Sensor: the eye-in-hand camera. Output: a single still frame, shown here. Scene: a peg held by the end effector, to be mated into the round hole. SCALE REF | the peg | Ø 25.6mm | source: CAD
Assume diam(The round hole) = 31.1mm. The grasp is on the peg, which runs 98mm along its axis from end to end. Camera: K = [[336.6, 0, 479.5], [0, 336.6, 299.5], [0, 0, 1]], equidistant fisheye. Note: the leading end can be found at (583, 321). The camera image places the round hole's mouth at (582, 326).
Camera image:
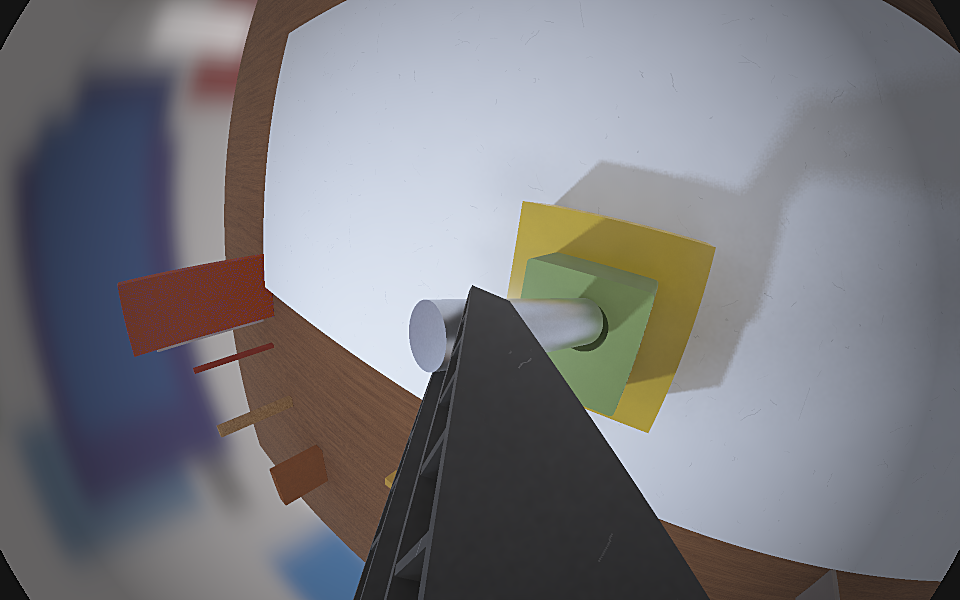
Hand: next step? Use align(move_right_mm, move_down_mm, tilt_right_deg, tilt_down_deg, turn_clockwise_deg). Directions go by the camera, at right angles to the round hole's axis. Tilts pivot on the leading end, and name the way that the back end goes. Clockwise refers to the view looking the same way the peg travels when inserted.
align(-2.1, 5.0, 18, 9, 0)

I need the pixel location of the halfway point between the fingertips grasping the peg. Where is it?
(473, 326)

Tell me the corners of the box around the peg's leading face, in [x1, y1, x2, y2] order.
[564, 298, 603, 344]

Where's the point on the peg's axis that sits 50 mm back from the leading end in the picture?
(520, 327)

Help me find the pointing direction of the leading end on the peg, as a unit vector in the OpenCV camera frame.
[0.77, -0.01, 0.64]

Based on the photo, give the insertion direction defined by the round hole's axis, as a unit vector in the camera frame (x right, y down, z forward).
[0.54, -0.21, 0.81]

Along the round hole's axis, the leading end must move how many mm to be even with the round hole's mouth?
6.7 mm

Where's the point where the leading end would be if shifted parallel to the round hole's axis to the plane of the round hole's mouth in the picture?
(586, 318)

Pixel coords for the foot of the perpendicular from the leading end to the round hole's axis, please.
(578, 329)
